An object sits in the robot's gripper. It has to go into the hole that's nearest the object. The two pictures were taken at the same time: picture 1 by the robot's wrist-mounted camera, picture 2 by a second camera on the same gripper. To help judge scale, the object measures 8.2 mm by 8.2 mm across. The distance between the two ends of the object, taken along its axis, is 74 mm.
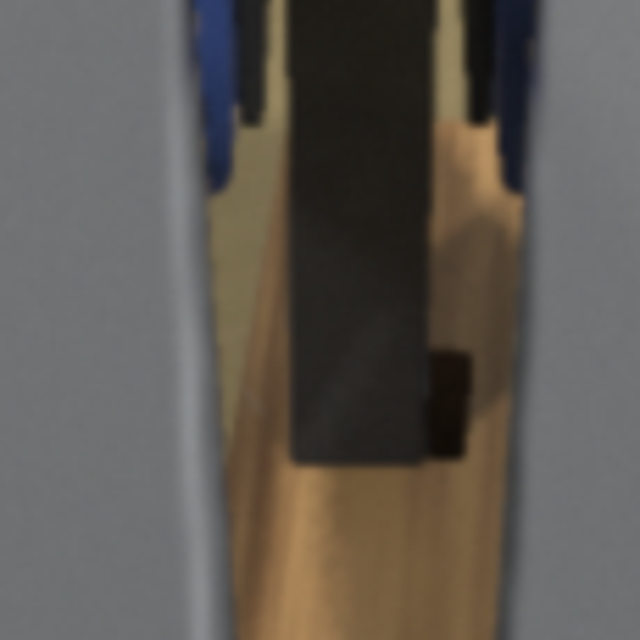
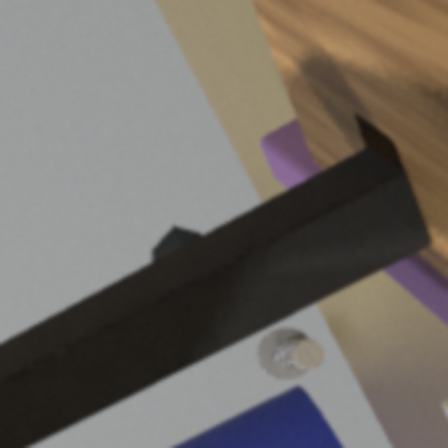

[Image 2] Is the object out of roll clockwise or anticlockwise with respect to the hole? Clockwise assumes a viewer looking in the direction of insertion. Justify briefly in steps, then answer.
Across its tip, its midline runs from (385, 155) to (413, 232)
Matched to the hole, that would run from (387, 157) to (411, 230)
So it's rolled about 5° anticlockwise
Answer: Anticlockwise

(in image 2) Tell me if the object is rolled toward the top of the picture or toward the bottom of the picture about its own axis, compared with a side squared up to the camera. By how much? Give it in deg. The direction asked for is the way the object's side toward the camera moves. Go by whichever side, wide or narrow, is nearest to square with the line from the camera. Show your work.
Across its tip, its midline runs from (385, 155) to (413, 232)
Square to the camera, that would run from (378, 154) to (421, 234)
So it's rolled about 28° toward the bottom of the picture
Answer: 28° down

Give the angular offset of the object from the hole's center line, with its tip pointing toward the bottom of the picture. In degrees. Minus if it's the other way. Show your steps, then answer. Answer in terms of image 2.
Tip at (399, 194)
30 mm back along its center line: (96, 352)
If it were straight, that would be at (97, 354)
The difference has a component of 2.0 px toward the top of the picture
At about 10.3 px/mm, that's 2.0 / 10.3 = 0.2 mm
Its tail end leans asin(0.2 / 30) = 0° that way
Answer: 0

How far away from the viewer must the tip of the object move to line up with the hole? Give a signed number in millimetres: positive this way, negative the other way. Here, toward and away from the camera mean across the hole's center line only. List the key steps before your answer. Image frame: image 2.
Image 2: tip at (399, 194), hole at (386, 164)
Image 1: tip at (357, 413), hole at (402, 400)
Let g be the gap along the axis, d the offset away from image 2's camera, and s the offset downward in image 2
s ≈ 3.0 mm
In image 2 it looks 0.2 mm out along the axis: 0.97 g + 0.24 d = 0.2
In image 1 it looks -0.8 mm out along the axis: 0.64 g + 0.67 d - 0.36 s = -0.8
Solving: g = 0.1 mm, d = 0.3 mm
Answer: -0.3
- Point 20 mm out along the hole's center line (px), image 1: (405, 163)
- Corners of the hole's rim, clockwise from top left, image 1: (340, 340), (474, 350), (466, 463), (326, 451)
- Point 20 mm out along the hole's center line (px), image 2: (180, 274)
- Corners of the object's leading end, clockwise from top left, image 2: (366, 144), (405, 168), (434, 247), (394, 217)
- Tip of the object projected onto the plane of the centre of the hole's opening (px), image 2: (401, 193)
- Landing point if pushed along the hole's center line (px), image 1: (357, 415)

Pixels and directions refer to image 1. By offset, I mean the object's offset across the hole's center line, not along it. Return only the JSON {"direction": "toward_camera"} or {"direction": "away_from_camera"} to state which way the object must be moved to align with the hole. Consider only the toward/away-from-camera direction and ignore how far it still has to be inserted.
{"direction": "away_from_camera"}

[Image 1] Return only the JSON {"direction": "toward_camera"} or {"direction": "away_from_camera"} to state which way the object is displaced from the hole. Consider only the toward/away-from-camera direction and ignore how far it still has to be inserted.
{"direction": "toward_camera"}

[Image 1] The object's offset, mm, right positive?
-2.7 mm
